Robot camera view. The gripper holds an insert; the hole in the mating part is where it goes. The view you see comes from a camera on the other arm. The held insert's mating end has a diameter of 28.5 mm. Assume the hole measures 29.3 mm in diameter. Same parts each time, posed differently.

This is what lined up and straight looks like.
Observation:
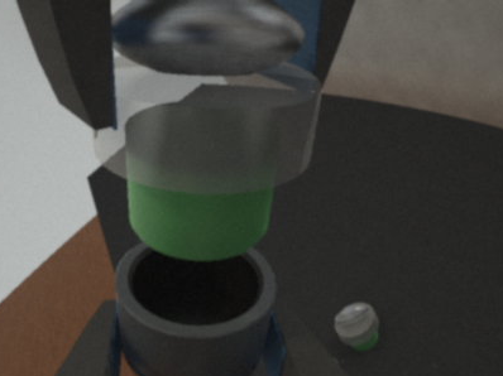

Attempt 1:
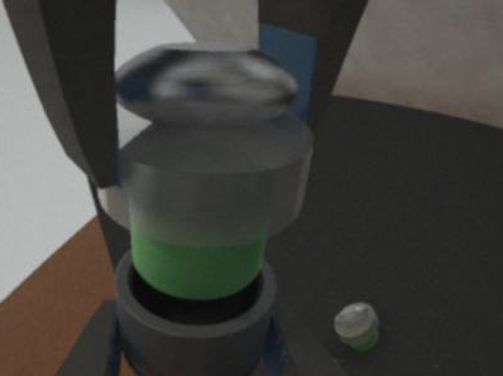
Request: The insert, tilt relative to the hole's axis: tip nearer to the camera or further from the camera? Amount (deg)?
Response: 0 deg
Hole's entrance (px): (195, 275)

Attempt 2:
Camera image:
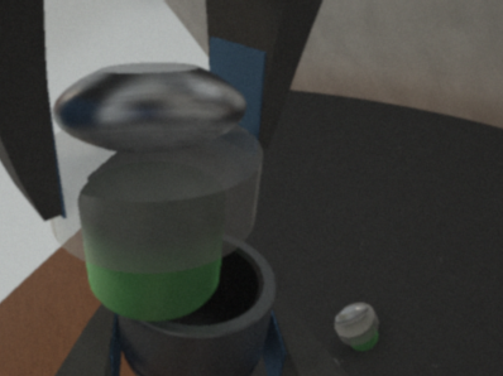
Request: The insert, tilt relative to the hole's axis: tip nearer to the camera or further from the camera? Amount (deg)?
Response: 0 deg
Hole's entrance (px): (195, 275)

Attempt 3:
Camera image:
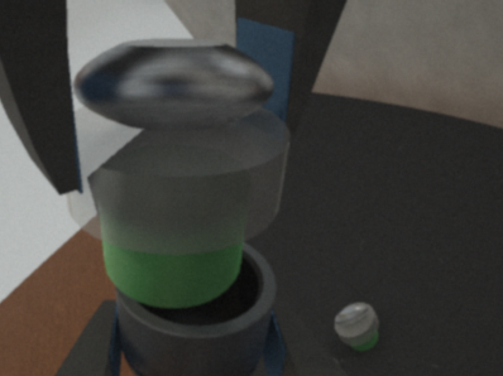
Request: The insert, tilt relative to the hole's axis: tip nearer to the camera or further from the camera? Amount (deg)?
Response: 0 deg
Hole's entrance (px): (195, 275)

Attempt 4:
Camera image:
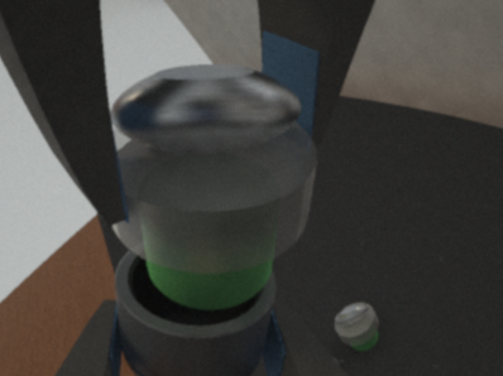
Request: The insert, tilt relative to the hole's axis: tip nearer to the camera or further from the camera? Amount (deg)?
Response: Further, 6 deg
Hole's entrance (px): (195, 275)
